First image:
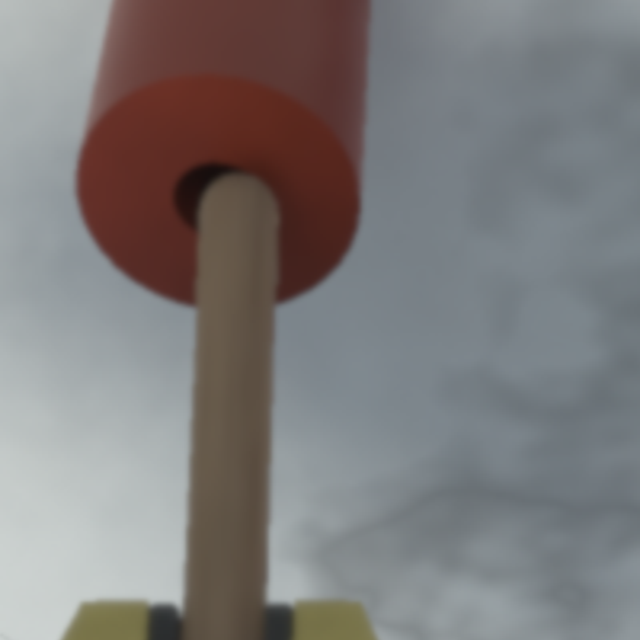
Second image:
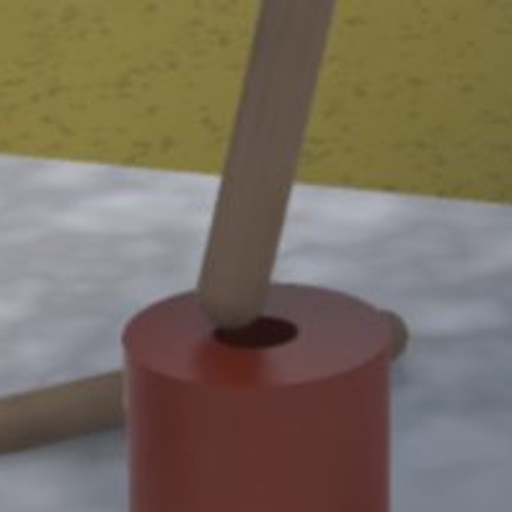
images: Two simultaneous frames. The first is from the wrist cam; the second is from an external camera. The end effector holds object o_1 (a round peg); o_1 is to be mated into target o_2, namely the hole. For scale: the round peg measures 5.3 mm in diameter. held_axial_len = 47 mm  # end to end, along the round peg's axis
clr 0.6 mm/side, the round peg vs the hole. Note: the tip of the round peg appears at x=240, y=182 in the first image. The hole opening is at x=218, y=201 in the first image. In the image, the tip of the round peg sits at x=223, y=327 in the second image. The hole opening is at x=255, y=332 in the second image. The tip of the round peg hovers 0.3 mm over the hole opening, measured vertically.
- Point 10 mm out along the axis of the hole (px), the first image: x=206, y=294
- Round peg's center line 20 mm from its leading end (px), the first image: x=231, y=438
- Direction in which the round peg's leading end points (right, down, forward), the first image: [0.00, -0.94, 0.34]
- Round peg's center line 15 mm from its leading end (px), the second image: x=268, y=132
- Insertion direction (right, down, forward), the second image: [0.05, 0.87, 0.49]
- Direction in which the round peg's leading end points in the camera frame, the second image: [-0.20, 0.92, 0.34]
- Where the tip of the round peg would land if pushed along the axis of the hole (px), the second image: x=223, y=330
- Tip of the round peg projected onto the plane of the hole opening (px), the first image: x=240, y=179
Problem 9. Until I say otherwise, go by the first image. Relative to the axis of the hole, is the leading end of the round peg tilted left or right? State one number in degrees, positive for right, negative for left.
-4
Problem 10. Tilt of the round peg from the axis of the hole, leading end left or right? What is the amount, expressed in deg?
4° left
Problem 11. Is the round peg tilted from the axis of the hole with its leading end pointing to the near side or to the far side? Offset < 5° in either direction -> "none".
Near side
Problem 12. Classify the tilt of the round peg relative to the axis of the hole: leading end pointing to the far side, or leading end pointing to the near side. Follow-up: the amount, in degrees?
17° to the near side
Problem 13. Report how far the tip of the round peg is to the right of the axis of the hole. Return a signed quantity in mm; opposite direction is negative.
1.3
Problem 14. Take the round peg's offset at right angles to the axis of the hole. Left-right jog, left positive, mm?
1.3 mm
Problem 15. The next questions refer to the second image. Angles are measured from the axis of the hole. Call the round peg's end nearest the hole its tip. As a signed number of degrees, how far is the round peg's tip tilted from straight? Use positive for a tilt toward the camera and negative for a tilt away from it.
+10°
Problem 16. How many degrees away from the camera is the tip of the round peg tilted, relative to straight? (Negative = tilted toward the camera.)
-10°
